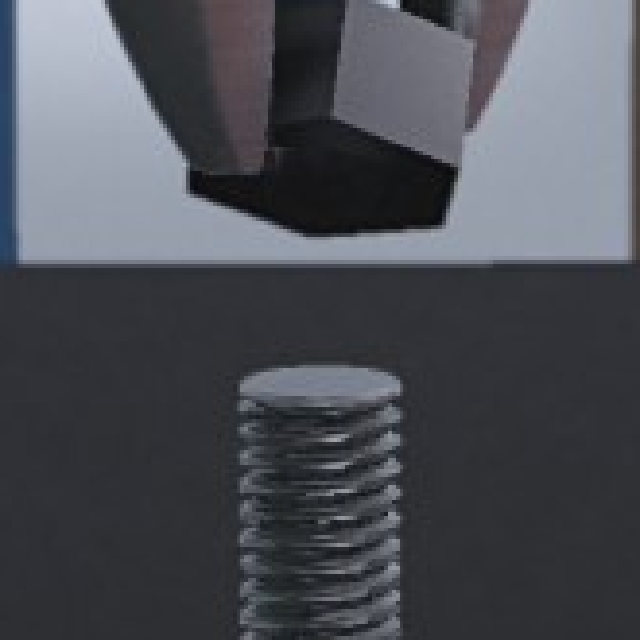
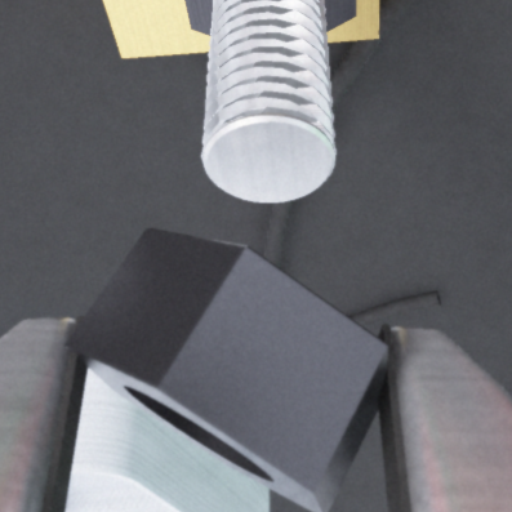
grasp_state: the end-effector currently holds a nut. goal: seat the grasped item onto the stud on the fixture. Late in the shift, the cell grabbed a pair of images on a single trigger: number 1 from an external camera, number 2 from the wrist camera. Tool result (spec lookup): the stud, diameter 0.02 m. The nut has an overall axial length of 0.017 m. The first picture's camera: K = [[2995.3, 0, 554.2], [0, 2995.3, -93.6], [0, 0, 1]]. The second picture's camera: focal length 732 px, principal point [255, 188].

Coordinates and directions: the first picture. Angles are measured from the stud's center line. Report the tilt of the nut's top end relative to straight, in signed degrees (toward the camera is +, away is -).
-31°
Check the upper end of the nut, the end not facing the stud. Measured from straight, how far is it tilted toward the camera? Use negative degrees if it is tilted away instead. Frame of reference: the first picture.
-31°
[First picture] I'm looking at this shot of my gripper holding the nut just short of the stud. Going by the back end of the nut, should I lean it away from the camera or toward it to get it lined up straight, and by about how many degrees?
Toward the camera, 31°
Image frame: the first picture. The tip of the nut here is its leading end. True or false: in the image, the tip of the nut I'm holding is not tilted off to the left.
False
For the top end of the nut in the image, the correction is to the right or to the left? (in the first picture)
left
